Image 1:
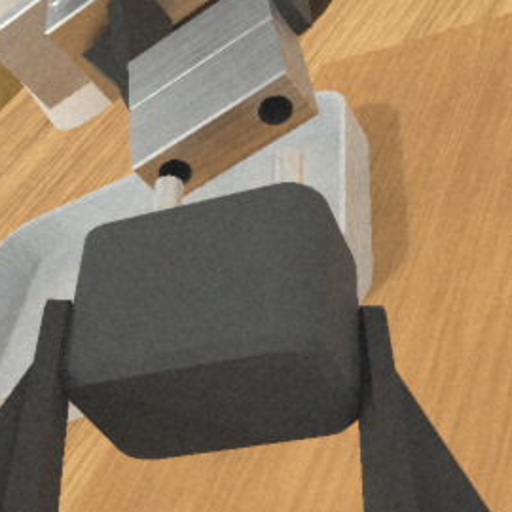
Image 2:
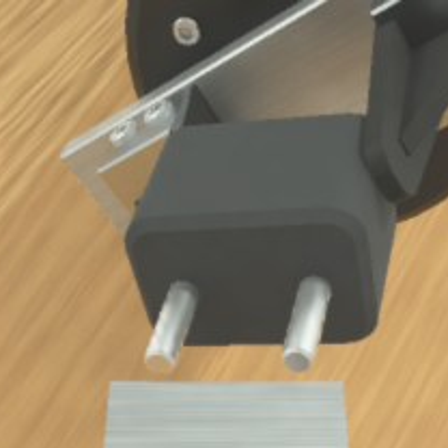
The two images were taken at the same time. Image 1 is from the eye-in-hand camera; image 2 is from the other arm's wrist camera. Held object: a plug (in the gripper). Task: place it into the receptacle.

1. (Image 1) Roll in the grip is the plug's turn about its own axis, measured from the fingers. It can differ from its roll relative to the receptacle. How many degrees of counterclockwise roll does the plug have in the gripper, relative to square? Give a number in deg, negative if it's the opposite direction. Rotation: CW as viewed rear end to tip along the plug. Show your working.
Across its tip, its midline runs from (157, 186) to (301, 151)
Square in the fingers, that would run from (149, 165) to (305, 173)
So it's rolled about 23° counterclockwise
Answer: +23

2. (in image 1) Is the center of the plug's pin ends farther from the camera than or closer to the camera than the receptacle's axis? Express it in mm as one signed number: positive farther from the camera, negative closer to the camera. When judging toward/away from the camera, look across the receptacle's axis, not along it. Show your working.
Image 1: tip at (227, 169), receptacle at (224, 142)
Image 2: tip at (226, 363), receptacle at (226, 406)
Let g be the gap along the axis, d the offset away from image 1's camera, and s the offset to the right in image 1
s ≈ -0.1 mm
In image 1 it looks 4.0 mm out along the axis: 0.58 g + 0.81 d = 4.0
In image 2 it looks 5.6 mm out along the axis: 0.75 g - 0.58 d - 0.31 s = 5.6
Solving: g = 7.2 mm, d = -0.2 mm
Answer: -0.2

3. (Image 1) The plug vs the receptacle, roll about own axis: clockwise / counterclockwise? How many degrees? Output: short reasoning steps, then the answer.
Across its tip, its midline runs from (157, 186) to (301, 151)
Matched to the receptacle, that would run from (165, 196) to (293, 140)
So it's rolled about 13° clockwise
Answer: 13 degrees clockwise

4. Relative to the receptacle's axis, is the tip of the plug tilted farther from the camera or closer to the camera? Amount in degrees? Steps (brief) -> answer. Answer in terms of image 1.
Tip at (227, 169)
30 mm back along its center line: (215, 337)
If it were straight, that would be at (248, 312)
The difference has a component of 23.6 px farther from the camera
At about 5.4 px/mm, that's 23.6 / 5.4 = 4.4 mm
Its rear end leans asin(4.4 / 30) = 8° that way, so its tip points closer to the camera
Answer: 8 degrees closer
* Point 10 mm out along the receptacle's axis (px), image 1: (230, 182)
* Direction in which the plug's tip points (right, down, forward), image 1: [0.06, -0.78, 0.62]
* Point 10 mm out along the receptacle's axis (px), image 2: (226, 349)
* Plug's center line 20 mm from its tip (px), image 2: (255, 267)
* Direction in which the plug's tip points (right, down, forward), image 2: [-0.22, 0.76, -0.61]
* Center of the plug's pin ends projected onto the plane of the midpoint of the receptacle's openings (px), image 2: (226, 404)
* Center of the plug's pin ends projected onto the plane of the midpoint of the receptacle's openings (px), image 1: (223, 141)
